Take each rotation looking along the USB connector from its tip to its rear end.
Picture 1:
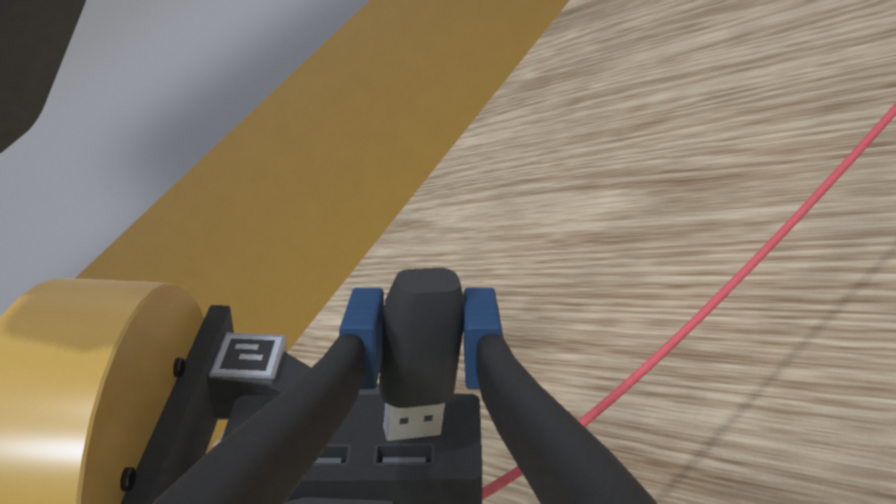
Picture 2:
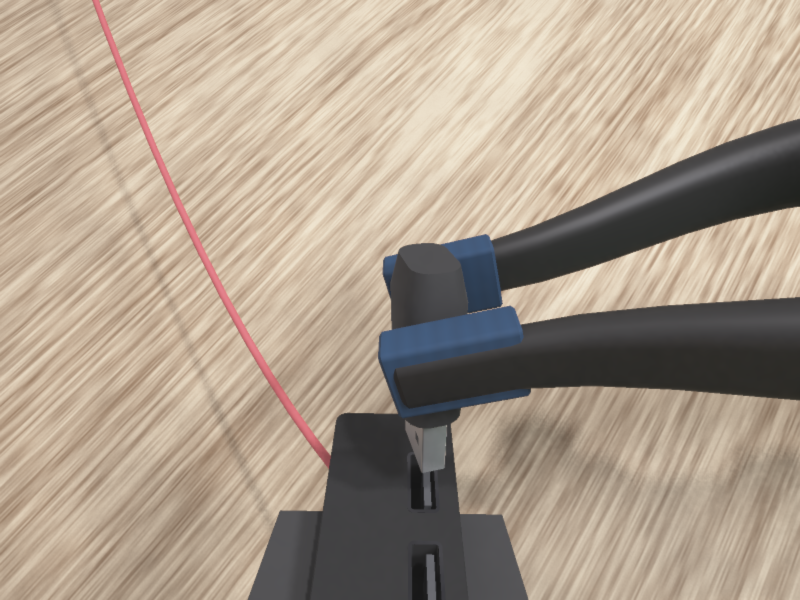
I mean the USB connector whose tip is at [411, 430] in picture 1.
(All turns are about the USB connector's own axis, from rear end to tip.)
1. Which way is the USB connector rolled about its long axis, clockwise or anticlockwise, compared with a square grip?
clockwise
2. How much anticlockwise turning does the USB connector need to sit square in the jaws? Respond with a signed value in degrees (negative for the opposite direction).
14
